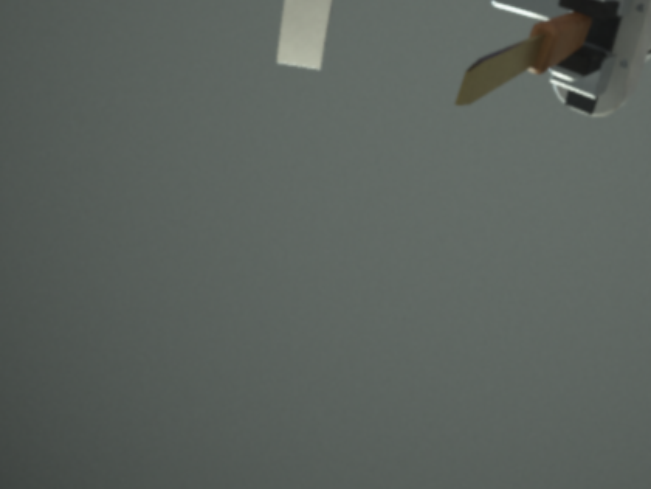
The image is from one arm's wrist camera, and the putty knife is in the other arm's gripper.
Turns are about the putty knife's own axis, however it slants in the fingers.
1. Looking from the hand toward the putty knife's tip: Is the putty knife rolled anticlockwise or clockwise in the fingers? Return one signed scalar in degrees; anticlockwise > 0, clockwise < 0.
5.8
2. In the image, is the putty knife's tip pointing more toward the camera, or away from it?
Toward
